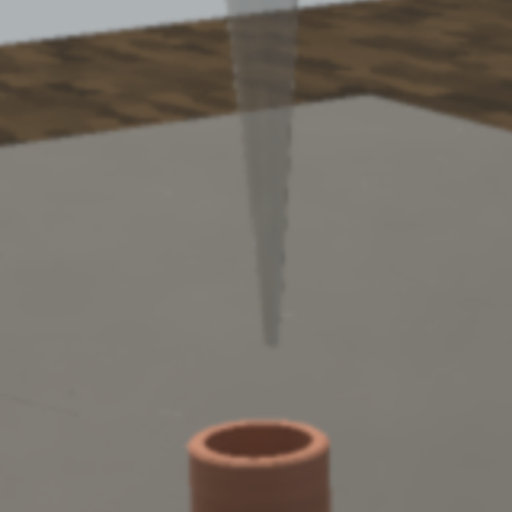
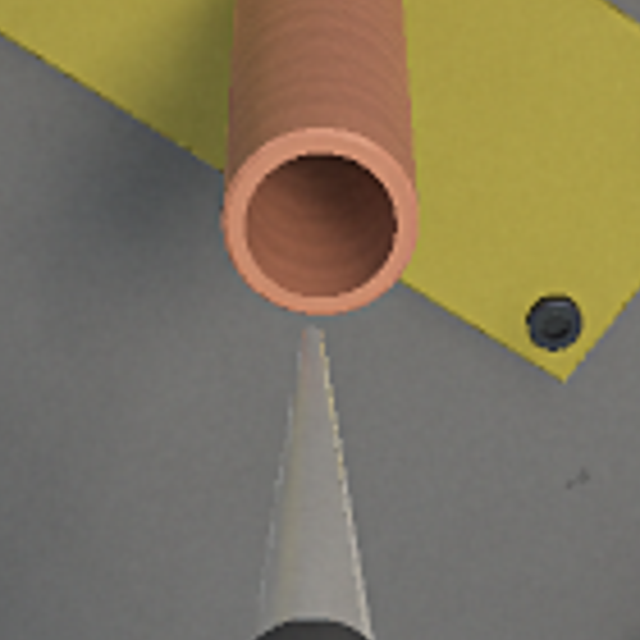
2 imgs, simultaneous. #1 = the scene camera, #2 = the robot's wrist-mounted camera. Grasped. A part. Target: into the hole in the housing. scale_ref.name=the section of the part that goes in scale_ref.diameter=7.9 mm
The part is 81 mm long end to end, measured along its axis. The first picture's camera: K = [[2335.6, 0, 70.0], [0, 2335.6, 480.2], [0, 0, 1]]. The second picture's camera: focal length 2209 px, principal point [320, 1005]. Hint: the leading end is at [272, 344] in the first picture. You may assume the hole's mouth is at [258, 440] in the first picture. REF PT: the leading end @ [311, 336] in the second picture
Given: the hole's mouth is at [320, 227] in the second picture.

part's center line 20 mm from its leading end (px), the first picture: [266, 155]
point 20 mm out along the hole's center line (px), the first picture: [252, 258]
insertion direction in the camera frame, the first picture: [0.06, 0.94, 0.33]
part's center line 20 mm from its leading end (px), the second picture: [311, 486]
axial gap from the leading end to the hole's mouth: 11.3 mm
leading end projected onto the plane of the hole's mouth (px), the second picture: [311, 262]
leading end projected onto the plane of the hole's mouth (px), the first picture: [275, 447]

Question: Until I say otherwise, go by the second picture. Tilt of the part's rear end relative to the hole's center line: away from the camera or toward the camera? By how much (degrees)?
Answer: 0°

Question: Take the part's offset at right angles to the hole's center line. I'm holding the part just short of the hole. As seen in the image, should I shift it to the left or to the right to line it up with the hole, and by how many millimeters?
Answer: To the right, 0.7 mm

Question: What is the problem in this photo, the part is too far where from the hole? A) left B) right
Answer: A

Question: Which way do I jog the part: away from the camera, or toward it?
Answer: toward

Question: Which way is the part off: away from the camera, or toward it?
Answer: away

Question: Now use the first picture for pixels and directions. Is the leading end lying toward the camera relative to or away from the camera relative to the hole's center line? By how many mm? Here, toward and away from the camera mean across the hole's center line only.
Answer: 2.4 mm toward

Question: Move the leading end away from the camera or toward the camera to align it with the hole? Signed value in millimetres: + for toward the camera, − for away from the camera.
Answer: -2.4

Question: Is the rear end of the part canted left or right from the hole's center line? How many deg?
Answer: 0°
